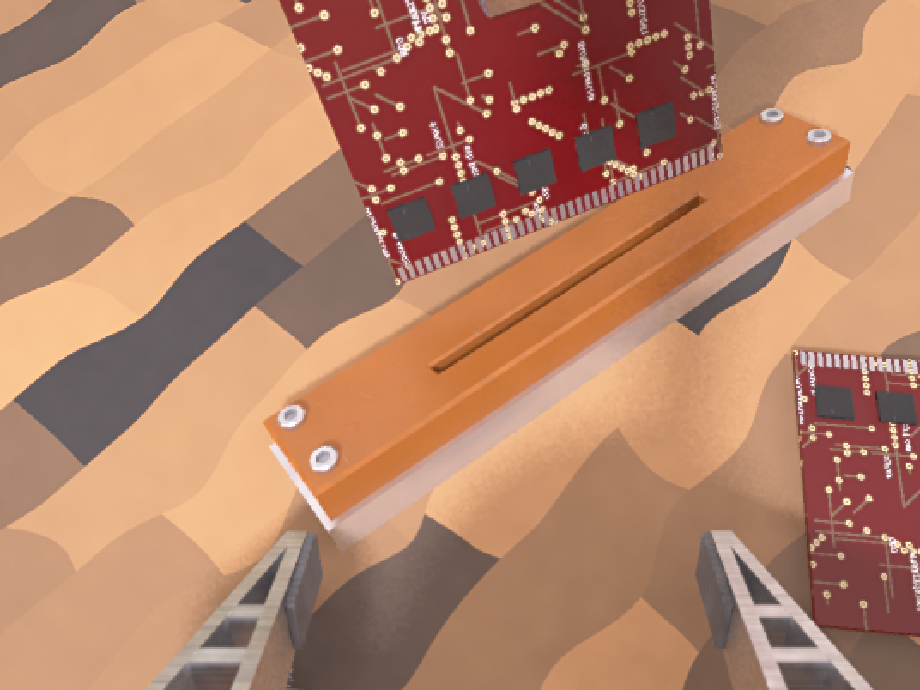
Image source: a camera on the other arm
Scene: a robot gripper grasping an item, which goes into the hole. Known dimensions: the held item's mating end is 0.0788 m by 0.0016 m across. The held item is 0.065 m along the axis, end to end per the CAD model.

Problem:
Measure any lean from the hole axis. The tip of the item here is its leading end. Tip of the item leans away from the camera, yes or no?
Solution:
No
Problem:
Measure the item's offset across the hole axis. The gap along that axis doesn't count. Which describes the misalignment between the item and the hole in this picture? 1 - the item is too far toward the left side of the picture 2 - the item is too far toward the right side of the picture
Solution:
1
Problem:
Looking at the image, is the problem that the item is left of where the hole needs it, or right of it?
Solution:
It's left of it.
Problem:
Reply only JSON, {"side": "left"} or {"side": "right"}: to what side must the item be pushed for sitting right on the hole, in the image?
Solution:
{"side": "right"}
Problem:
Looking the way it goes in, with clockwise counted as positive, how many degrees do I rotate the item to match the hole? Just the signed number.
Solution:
-18
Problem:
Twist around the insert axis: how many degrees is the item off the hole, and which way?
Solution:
18°, clockwise
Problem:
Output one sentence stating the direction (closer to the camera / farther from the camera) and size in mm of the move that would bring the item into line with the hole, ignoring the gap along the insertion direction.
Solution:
Move it 5.9 mm closer to the camera.
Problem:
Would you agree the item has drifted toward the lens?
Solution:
No
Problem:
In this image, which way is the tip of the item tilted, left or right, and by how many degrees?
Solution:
Right, 5 degrees
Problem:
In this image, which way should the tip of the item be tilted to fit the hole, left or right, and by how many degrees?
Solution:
Left, 5 degrees
